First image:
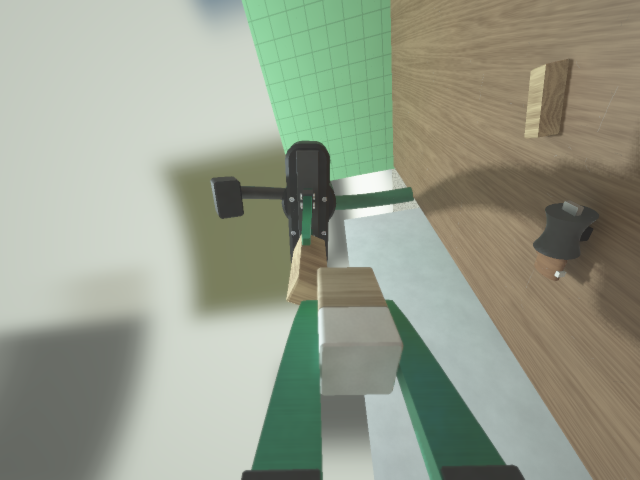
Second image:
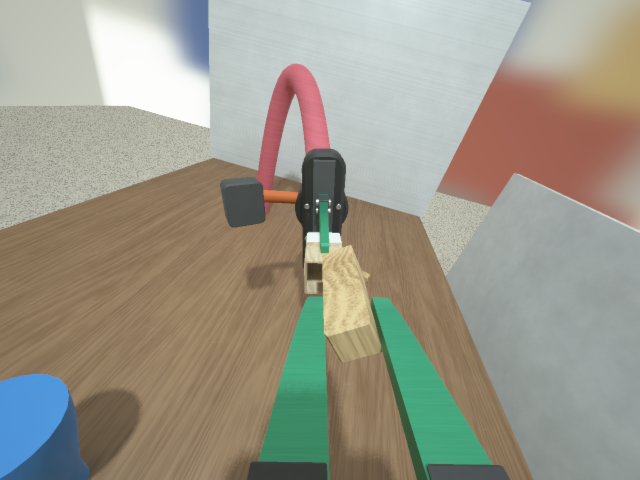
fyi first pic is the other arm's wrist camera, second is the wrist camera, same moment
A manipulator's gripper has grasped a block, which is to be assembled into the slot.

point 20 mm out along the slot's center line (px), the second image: (325, 299)
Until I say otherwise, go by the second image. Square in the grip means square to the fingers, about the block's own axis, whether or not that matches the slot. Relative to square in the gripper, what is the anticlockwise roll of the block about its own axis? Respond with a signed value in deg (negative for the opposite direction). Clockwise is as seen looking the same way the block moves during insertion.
+24
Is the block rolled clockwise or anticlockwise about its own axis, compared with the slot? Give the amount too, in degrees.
anticlockwise, 24°
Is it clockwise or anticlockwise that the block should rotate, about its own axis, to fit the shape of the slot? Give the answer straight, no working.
clockwise
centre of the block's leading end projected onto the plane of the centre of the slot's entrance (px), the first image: (307, 305)
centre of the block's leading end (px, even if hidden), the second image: (341, 261)
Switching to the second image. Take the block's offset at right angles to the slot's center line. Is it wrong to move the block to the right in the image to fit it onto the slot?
Yes
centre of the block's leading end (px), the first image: (307, 295)
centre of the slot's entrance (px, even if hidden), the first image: (343, 289)
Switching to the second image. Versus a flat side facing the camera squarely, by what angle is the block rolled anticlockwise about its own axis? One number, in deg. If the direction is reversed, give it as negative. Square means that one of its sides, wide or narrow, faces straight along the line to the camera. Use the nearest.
+13
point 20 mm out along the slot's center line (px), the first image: (339, 267)
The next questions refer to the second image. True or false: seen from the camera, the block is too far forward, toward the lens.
True
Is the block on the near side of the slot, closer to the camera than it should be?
Yes
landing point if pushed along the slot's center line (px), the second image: (340, 254)
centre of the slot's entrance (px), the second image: (324, 278)
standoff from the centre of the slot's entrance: 7.3 mm
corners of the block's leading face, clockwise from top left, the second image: (324, 255), (349, 245), (358, 267), (333, 275)
